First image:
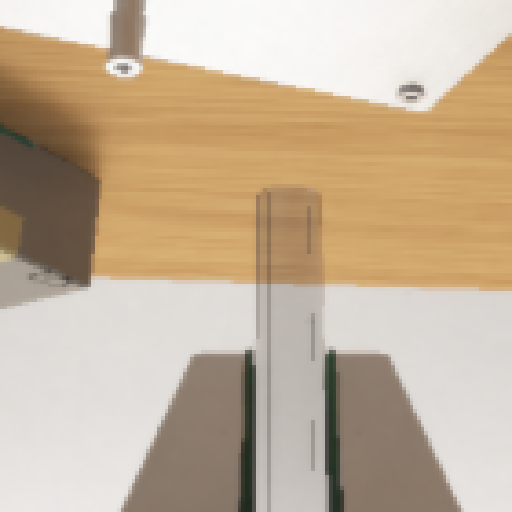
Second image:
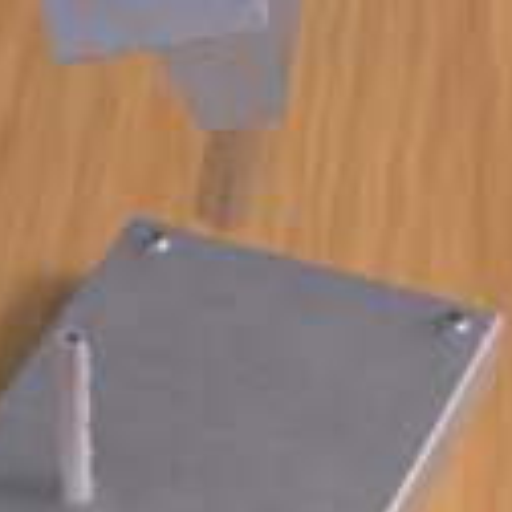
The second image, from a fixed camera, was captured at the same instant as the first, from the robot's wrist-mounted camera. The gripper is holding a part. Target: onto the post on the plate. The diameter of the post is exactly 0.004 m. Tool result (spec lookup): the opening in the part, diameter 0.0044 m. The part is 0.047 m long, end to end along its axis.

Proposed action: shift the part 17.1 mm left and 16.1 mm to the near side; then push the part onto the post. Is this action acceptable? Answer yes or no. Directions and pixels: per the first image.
No. Swing the part's back end 7° to the near side, pivoting on its leading end. Then make that move, and slide it straight on.
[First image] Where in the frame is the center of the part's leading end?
(288, 194)
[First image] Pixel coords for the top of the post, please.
(123, 67)
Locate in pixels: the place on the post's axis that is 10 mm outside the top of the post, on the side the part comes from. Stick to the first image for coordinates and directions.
(114, 164)
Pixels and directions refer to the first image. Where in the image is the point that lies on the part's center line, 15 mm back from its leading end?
(289, 344)
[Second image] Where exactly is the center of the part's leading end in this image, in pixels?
(223, 215)
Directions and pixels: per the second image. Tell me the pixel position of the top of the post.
(71, 337)
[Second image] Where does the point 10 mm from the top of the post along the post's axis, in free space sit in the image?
(69, 265)
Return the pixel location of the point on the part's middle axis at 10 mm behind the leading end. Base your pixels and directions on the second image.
(236, 140)
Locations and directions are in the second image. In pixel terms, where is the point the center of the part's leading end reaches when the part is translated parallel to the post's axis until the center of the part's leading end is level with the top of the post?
(222, 254)
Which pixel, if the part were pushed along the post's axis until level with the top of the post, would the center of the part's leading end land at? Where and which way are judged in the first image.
(288, 147)
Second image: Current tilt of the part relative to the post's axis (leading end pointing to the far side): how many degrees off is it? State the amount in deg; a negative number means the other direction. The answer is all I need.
0
